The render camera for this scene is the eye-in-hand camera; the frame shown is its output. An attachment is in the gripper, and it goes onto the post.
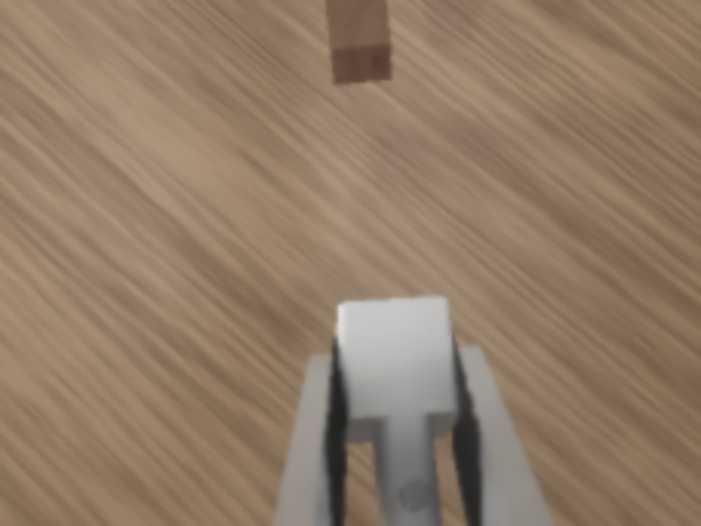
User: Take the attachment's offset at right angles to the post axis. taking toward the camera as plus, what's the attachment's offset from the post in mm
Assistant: -2 mm

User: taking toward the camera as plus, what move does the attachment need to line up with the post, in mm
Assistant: +2 mm

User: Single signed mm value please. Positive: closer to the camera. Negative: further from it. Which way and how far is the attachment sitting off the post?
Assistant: -2
